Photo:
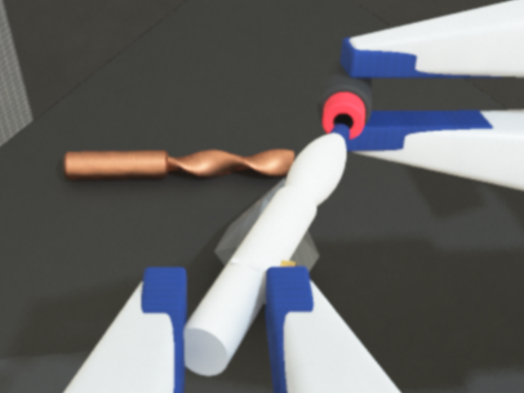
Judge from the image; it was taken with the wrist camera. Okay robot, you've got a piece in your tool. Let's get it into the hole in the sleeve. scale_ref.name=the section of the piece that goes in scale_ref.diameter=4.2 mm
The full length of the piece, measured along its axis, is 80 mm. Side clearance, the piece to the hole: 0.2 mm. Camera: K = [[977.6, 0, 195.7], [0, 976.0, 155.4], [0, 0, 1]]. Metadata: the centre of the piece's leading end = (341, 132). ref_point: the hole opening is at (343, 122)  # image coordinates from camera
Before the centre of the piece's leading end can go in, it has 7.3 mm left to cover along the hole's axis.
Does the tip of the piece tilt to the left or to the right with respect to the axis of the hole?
Right
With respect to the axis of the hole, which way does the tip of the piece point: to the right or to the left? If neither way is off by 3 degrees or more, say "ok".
Right
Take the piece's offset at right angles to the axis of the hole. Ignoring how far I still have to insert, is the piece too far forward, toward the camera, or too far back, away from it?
It's too far forward.
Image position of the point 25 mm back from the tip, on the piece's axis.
(308, 183)
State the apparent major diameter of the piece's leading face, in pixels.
18
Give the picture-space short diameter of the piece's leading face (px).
16
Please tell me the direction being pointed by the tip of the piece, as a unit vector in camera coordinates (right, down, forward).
[0.37, -0.41, 0.83]
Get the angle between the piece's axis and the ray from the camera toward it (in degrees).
27
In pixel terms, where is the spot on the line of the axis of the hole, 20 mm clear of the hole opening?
(340, 162)
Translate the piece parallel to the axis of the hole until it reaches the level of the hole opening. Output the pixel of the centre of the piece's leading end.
(342, 118)
